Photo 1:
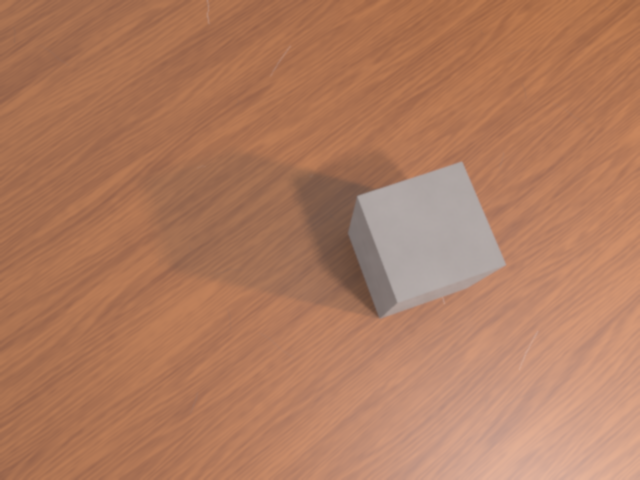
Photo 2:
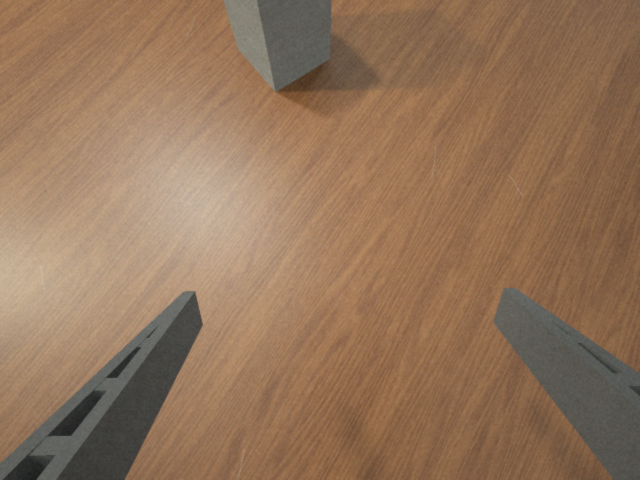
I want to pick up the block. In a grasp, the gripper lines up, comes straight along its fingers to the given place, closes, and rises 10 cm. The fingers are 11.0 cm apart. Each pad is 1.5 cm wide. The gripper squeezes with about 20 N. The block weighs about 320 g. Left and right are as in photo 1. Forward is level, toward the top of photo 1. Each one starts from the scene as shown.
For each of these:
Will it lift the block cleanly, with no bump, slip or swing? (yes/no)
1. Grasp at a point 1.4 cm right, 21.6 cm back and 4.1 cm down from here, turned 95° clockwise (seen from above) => no
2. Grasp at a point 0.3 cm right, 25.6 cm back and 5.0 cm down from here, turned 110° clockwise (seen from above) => no
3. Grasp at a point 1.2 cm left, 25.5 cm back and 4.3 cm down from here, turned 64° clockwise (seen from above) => yes
